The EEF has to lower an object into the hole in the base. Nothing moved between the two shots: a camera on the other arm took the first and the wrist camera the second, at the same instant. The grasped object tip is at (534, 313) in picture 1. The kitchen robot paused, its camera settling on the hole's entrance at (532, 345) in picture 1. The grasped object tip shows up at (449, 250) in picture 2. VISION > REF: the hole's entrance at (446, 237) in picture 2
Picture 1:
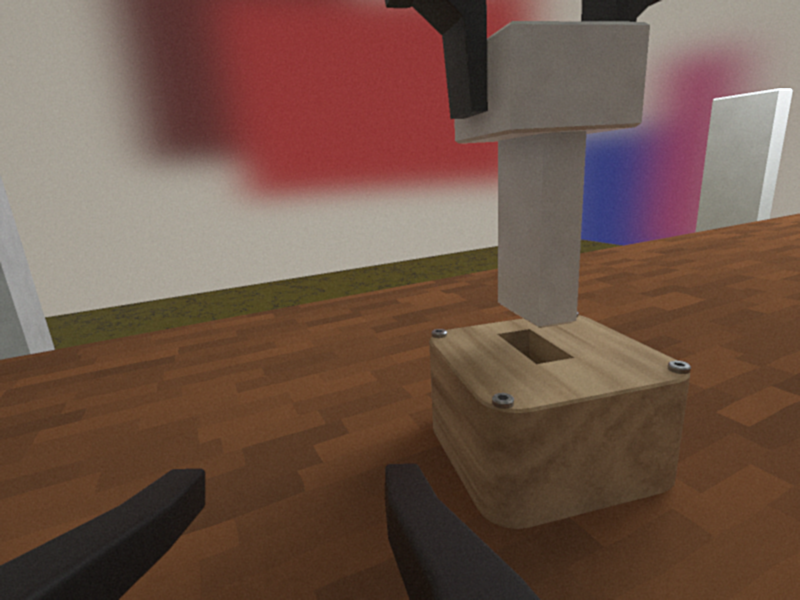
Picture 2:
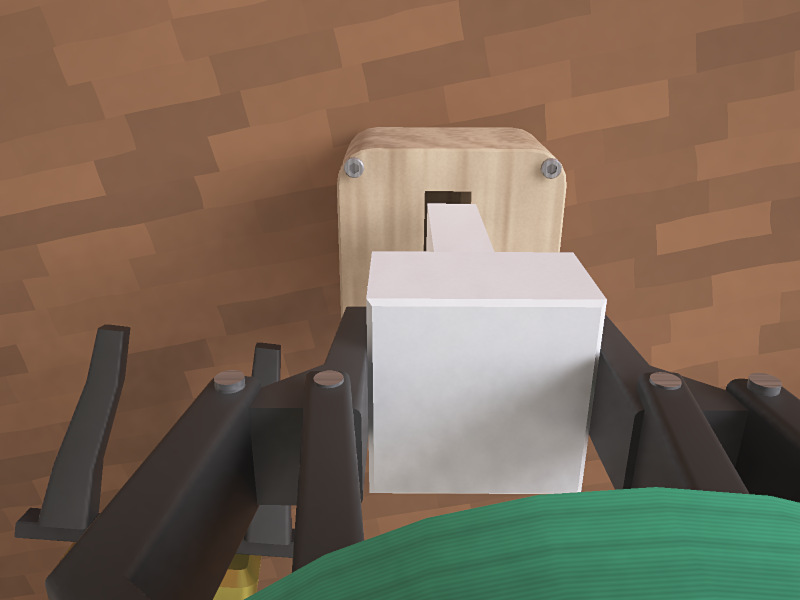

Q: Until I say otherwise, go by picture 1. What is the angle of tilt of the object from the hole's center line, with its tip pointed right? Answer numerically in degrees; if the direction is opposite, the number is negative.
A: 0
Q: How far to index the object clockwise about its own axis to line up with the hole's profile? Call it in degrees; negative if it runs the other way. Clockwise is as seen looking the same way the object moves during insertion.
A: 0
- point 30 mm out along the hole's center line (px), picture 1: (534, 264)
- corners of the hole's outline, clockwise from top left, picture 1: (496, 334), (529, 328), (574, 357), (536, 364)
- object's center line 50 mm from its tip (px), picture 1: (537, 167)
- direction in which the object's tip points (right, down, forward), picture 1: [0.06, 0.96, 0.28]
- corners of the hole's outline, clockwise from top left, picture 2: (424, 191), (471, 191), (467, 281), (423, 281)
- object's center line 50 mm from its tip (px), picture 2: (463, 321)
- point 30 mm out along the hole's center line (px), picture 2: (453, 271)
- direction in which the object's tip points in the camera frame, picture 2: [0.00, -0.39, 0.92]
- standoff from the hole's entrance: 12 mm
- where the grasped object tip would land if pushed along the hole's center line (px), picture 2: (447, 238)
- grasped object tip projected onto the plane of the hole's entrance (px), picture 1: (533, 345)
